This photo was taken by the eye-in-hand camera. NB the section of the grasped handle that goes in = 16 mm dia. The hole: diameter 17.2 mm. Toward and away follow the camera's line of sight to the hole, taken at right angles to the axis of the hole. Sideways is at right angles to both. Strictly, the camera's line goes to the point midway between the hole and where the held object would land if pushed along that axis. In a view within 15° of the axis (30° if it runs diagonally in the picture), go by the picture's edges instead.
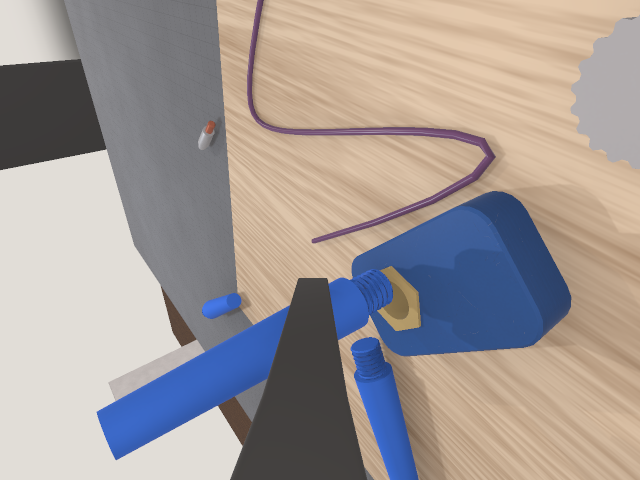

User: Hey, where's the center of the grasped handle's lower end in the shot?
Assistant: [380, 286]

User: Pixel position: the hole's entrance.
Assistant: [392, 300]

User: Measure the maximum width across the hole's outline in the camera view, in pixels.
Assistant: 43 px

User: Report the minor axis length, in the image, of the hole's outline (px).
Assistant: 25 px

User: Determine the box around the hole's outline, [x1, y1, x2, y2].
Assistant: [377, 280, 408, 319]

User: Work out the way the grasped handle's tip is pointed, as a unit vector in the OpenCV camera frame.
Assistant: [0.79, -0.33, 0.53]

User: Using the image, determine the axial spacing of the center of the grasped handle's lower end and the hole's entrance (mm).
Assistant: 2.3 mm

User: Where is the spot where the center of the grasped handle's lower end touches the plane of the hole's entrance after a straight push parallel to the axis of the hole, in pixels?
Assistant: [384, 284]

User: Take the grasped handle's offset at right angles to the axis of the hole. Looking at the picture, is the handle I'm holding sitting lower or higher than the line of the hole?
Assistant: higher

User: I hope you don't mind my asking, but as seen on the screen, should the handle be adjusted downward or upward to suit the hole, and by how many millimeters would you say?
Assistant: Downward, 7.3 mm

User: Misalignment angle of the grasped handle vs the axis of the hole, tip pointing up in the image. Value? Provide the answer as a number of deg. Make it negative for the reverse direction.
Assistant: 0
